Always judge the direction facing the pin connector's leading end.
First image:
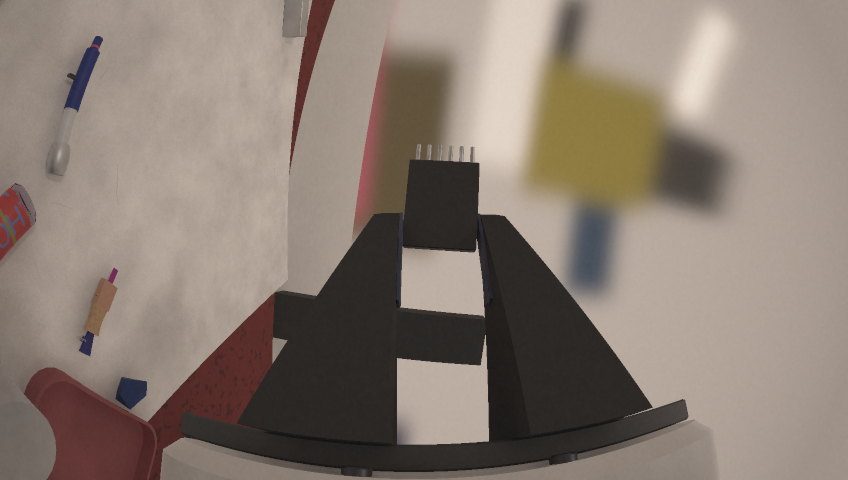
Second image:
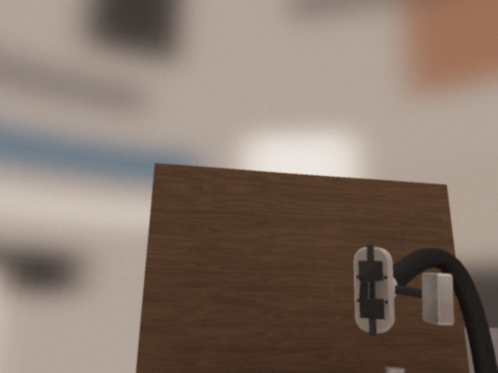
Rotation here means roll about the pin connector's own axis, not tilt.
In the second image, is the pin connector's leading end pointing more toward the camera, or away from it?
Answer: toward
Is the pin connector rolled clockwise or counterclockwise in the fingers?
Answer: clockwise
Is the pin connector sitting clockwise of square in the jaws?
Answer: yes
